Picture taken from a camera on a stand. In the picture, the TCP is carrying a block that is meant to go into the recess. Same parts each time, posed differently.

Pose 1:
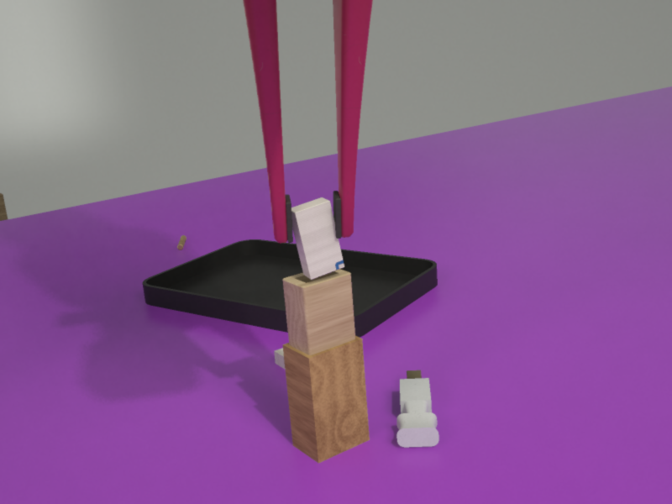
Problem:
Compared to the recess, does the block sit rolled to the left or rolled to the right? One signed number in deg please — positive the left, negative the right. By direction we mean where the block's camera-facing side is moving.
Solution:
11
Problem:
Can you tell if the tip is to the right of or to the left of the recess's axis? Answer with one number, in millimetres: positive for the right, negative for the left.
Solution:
3.2
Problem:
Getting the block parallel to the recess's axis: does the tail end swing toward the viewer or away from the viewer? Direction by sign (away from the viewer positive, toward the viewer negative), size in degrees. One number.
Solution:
4

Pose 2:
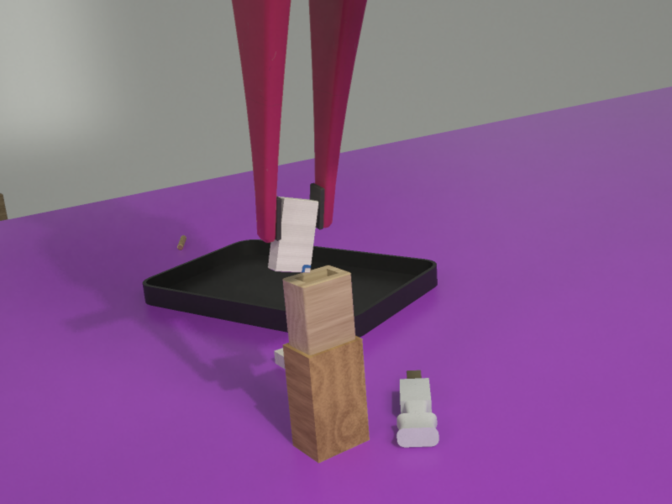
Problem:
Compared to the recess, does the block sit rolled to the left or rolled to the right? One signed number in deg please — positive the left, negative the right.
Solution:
7
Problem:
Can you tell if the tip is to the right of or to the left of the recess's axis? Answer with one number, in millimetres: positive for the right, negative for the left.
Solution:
-10.9
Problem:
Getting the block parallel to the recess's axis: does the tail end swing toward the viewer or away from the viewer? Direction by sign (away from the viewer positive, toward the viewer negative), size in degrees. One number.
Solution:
-9

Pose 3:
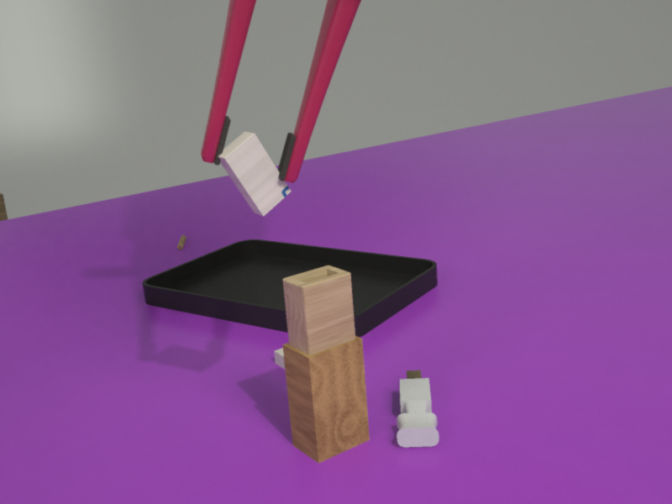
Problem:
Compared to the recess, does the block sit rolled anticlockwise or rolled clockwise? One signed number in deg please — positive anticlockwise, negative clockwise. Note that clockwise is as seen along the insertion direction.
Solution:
-2
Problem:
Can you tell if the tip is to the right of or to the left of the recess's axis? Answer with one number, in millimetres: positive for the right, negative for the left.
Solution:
-14.6
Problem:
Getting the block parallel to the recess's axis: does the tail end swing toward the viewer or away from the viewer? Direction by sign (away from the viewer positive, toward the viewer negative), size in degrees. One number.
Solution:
17

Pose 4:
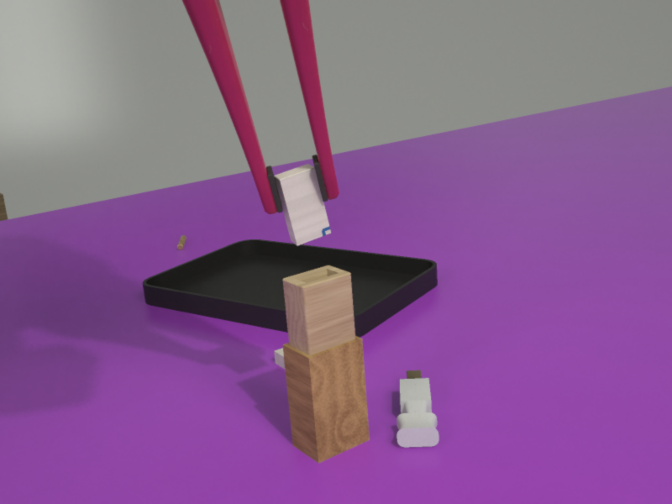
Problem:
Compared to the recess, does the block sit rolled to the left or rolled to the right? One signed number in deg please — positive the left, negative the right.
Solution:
14
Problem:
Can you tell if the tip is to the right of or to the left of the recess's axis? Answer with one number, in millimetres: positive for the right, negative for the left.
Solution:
-0.9
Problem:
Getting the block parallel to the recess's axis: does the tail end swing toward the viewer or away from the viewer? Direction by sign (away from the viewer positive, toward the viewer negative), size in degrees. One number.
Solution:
7

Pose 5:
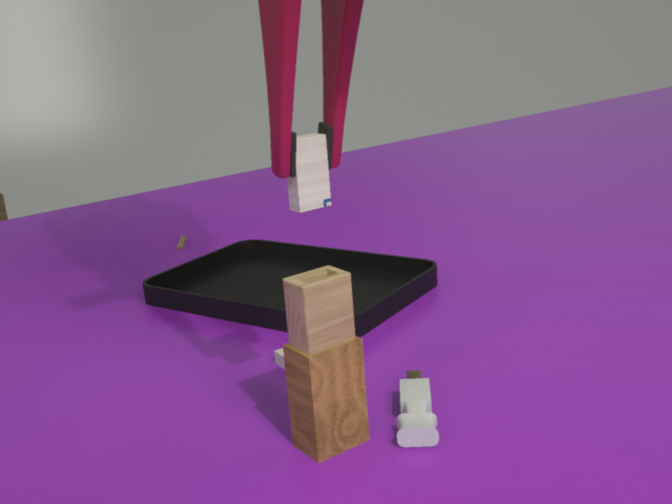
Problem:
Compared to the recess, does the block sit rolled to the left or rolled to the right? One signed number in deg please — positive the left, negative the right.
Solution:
0
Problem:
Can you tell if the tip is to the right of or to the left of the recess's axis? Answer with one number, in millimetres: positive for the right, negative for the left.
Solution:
0.0
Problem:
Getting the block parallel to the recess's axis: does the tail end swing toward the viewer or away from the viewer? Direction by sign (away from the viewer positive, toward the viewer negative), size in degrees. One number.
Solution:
0

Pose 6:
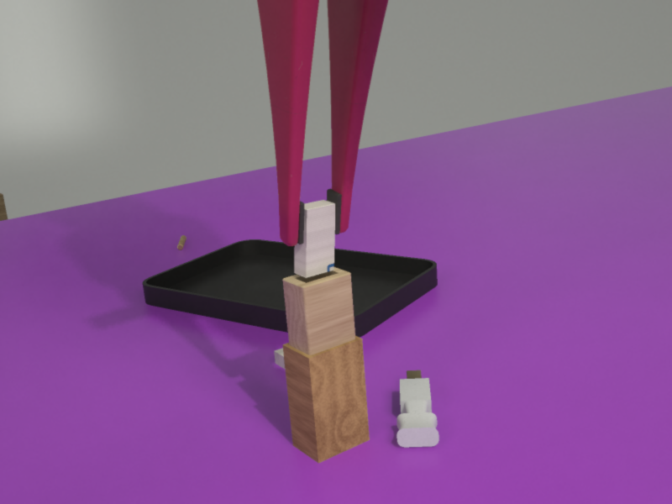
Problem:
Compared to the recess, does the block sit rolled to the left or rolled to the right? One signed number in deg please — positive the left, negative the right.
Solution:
-6
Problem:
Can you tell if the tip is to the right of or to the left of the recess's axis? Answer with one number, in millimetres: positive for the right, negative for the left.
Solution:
-0.8
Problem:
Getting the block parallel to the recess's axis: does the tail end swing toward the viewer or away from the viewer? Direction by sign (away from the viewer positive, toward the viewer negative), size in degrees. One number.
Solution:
2

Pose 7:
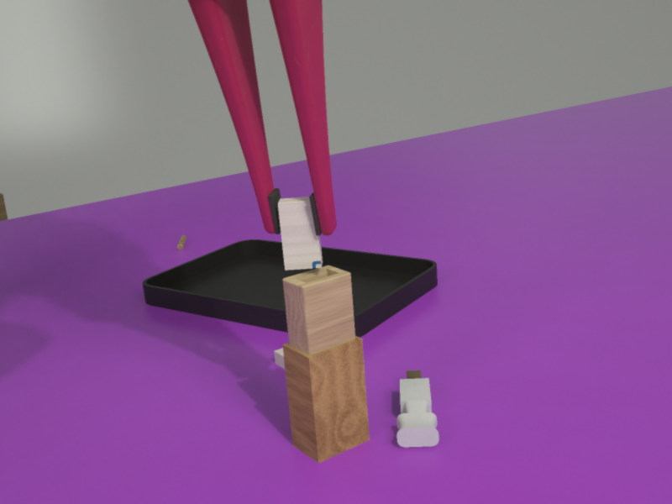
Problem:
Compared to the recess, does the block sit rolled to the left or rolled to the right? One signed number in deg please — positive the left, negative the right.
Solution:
38
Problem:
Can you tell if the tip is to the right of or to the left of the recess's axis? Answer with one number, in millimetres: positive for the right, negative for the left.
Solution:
-4.9
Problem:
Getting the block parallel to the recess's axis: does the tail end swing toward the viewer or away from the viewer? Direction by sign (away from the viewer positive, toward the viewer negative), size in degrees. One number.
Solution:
1

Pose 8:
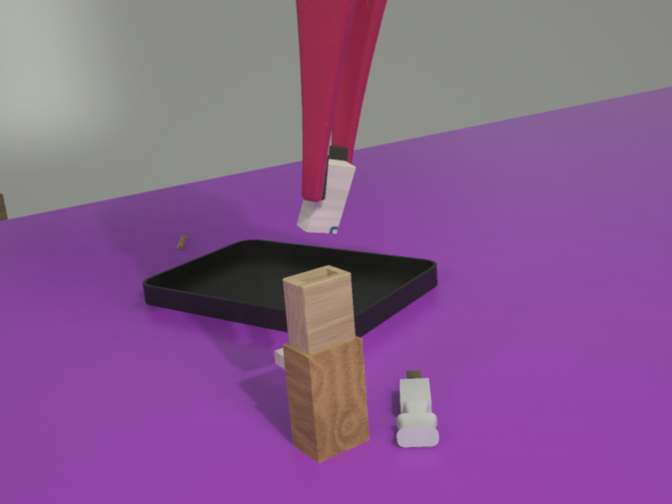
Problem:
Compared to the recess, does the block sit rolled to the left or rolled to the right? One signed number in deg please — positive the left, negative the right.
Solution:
1
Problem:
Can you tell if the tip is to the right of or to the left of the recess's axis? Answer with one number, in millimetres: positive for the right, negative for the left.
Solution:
1.6
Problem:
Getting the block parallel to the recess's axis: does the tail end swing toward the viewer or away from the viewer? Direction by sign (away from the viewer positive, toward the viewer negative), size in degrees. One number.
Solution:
3
